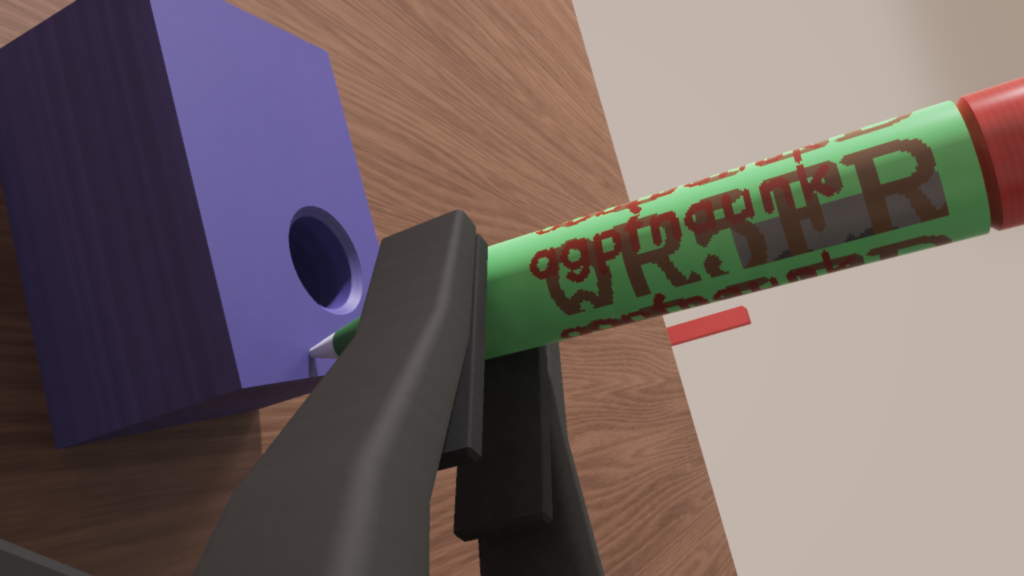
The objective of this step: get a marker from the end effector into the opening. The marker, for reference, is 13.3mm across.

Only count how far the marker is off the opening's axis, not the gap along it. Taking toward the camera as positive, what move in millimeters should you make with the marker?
-12.1 mm
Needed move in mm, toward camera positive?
-12.1 mm
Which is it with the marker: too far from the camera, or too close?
Too close to the camera, 12.1 mm.
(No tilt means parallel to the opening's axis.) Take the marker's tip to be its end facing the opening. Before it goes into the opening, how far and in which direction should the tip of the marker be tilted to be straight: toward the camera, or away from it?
3° toward the camera
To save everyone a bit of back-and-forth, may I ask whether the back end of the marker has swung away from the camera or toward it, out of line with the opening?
Toward
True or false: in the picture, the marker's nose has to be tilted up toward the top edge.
False
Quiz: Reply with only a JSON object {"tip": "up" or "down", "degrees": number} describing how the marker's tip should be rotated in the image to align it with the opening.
{"tip": "down", "degrees": 2}
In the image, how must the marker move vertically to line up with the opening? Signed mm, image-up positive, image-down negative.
+11.9 mm
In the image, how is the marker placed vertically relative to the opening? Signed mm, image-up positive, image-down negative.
-11.9 mm
